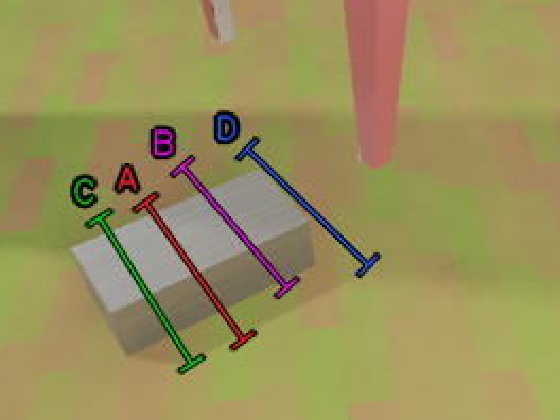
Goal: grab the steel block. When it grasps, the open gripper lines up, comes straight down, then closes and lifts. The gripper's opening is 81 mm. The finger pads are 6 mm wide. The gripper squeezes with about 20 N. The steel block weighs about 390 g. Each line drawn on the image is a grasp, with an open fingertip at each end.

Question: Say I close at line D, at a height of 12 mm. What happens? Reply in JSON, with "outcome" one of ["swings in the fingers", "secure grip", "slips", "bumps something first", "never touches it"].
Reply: {"outcome": "never touches it"}
